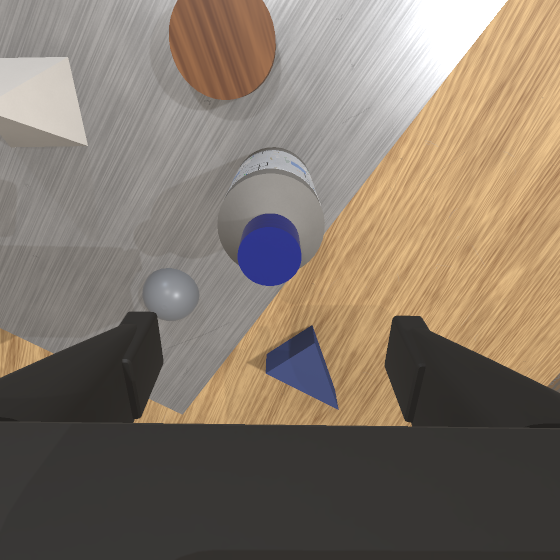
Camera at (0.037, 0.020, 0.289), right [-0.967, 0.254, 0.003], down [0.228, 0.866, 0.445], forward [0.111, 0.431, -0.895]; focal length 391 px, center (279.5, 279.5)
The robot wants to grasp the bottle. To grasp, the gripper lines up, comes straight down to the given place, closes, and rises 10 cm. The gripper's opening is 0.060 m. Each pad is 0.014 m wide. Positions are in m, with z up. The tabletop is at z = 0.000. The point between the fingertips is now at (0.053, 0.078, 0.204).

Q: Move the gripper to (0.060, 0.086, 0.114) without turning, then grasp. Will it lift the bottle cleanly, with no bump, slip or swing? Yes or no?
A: Yes

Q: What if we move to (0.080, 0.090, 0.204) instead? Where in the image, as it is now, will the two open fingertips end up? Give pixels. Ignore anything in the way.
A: (88, 393) and (298, 396)

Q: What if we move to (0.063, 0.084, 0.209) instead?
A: (127, 377) and (357, 380)

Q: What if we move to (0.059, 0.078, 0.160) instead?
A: (177, 273) and (341, 275)

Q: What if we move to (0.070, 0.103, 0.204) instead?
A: (138, 418) and (340, 421)
